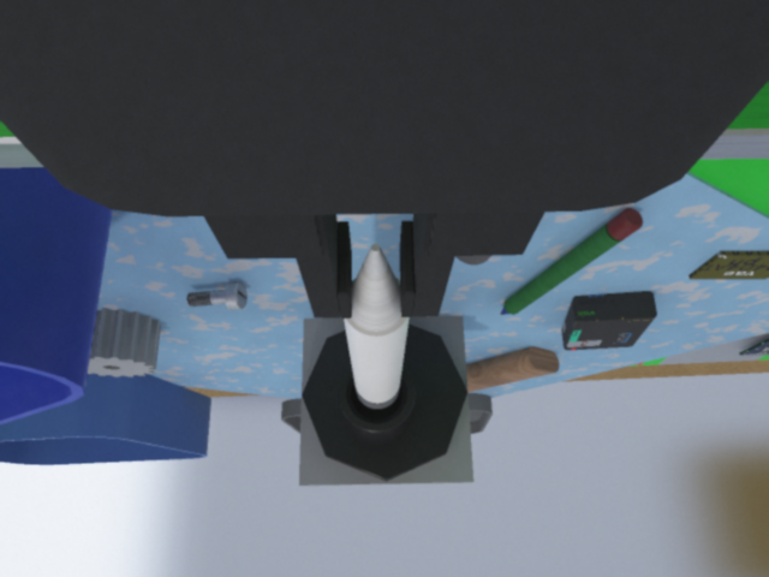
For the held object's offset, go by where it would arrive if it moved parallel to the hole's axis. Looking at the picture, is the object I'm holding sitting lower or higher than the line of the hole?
higher

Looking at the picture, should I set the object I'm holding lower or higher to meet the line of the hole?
lower
